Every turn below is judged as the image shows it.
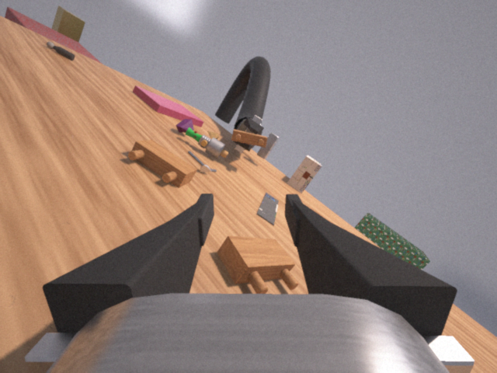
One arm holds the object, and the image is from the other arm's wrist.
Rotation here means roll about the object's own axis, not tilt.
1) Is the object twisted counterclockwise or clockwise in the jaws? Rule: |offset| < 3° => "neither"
counterclockwise
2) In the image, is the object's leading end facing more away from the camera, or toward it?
toward
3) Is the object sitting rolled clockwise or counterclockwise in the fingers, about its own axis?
counterclockwise
